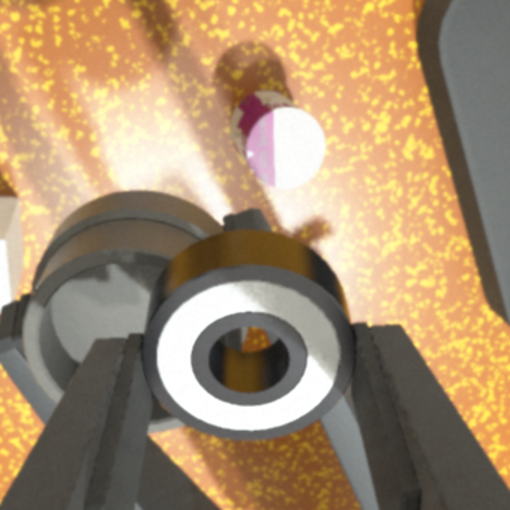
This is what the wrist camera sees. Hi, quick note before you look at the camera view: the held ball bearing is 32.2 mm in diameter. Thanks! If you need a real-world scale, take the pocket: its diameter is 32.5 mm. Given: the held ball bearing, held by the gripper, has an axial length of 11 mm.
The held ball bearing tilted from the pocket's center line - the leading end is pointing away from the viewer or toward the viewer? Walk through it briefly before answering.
Leading end at x=248, y=320
10 mm back along its center line: x=249, y=356
If it were straight, that would be at x=248, y=353
The difference has a component of 2.7 px away from the viewer
At about 5.65 px/mm, that's 2.7 / 5.65 = 0.5 mm
Its rear end leans asin(0.5 / 10) = 3° that way, so its leading end points toward the viewer
=> toward
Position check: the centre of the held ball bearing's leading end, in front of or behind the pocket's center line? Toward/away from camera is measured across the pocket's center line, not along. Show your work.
Leading end at x=248, y=320, pocket at x=132, y=349
Gap along the axis ≈ 6.3 mm
Pushed straight in, it lands at x=247, y=301
Its miss has a component of 59.2 px toward the viewer
Scale that way ≈ 5.04 px/mm
Offset = 59.2 / 5.04 = 11.7 mm
=> in front
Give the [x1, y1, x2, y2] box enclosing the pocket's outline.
[38, 264, 226, 423]
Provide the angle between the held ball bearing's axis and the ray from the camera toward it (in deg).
33
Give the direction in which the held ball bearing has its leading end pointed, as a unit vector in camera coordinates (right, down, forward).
[-0.02, -0.58, 0.81]
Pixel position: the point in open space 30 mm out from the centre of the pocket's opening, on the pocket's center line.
x=108, y=462
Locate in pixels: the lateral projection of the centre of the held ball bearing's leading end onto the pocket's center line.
x=128, y=369
